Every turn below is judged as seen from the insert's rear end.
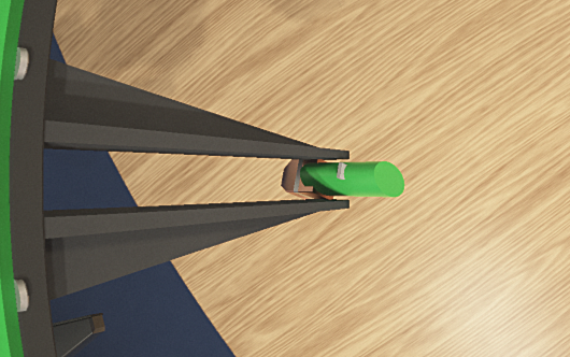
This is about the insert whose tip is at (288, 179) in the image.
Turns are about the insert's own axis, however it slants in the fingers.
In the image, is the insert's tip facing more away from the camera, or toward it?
away

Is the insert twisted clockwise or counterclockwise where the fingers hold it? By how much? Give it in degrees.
15 degrees clockwise
